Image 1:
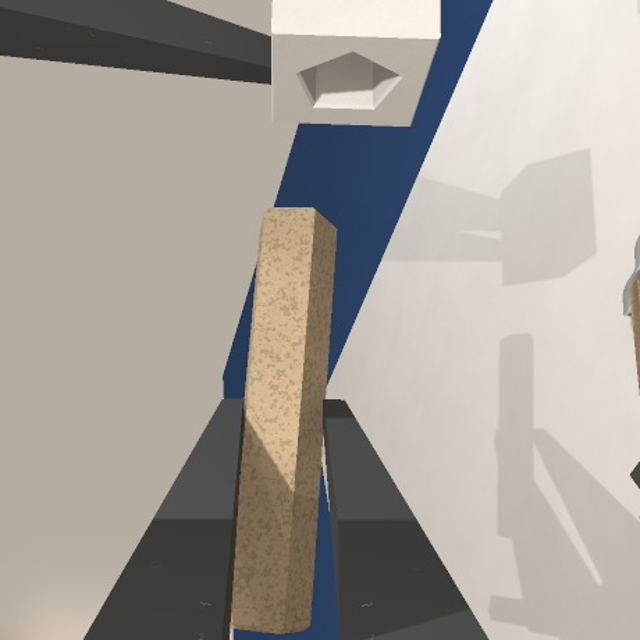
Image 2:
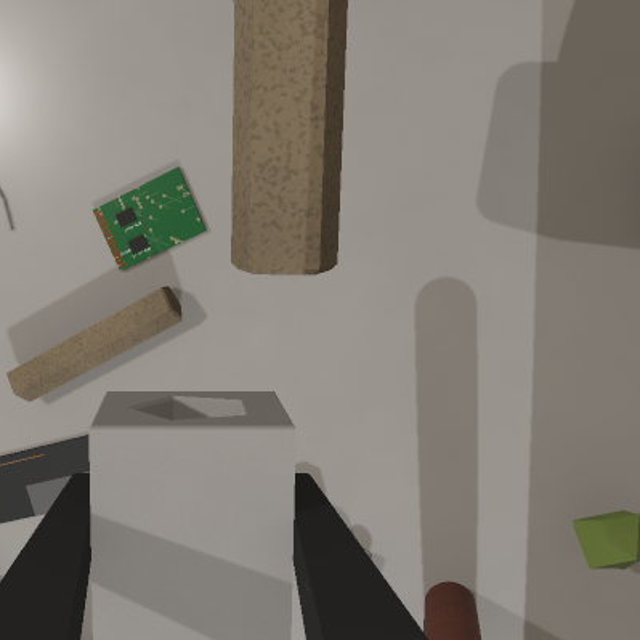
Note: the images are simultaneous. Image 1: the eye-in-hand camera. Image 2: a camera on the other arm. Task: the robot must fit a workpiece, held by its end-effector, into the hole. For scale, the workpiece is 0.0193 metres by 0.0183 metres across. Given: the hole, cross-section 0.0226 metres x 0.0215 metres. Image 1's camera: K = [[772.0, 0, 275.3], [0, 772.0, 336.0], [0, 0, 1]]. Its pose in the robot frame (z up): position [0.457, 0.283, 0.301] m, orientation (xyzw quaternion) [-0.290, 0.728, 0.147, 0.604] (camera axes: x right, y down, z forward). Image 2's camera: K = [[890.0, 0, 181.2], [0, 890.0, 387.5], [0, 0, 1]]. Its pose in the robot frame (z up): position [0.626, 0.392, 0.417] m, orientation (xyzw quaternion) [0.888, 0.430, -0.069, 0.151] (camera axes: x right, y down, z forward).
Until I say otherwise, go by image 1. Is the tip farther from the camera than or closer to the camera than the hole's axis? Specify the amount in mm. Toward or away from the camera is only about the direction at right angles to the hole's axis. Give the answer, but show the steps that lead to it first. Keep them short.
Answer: Image 1: tip at [296, 219], hole at [347, 84]
Image 2: tip at [283, 271], hole at [191, 407]
Let g be the gap along the axis, d the offset away from image 1's camera, and s the offset to the right in image 1
s ≈ -11.3 mm
In image 1 it looks 31.0 mm out along the axis: 0.84 g + 0.54 d + 0.02 s = 31.0
In image 2 it looks 16.5 mm across the axis (right is positive): 1.0 d - 0.06 s = 16.5
Solving: g = 27.0 mm, d = 15.8 mm
Final answer: 15.8 mm farther

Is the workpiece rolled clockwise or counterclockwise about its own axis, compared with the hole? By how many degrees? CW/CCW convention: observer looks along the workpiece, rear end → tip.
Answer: 24 deg clockwise

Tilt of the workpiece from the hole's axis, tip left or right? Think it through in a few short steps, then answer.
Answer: Tip at [296, 219]
50 mm back along its center line: [279, 423]
If it were straight, that would be at [289, 424]
The difference has a component of 10.1 px left
At about 4.4 px/mm, that's 10.1 / 4.4 = 2.3 mm
Its rear end leans asin(2.3 / 50) = 3° that way, so its tip points right
Final answer: Right

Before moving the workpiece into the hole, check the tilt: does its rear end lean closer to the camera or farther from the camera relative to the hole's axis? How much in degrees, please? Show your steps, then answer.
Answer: If it were straight, the workpiece would be seen about 67° from end-on
It's seen about 67° from end-on
Its rear end leans 67 - 67 = 0°
Final answer: 0 deg

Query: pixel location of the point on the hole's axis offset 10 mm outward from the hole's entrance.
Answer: [347, 123]

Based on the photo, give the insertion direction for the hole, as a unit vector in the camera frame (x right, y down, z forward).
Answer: [0.04, -0.97, 0.25]

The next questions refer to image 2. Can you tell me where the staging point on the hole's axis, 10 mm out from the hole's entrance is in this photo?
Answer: [191, 356]

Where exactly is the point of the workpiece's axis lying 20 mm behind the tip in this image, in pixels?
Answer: [286, 155]

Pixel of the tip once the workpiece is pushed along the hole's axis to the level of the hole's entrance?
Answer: [280, 418]

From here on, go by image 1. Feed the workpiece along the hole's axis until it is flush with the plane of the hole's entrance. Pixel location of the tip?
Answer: [299, 120]

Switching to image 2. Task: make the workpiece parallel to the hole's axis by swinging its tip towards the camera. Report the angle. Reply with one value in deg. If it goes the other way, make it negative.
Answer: 3

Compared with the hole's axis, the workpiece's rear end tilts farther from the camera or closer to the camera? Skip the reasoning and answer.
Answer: Closer

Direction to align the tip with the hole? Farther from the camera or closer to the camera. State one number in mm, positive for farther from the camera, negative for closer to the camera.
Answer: 9.6

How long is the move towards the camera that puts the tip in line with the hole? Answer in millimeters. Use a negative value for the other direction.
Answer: -9.6
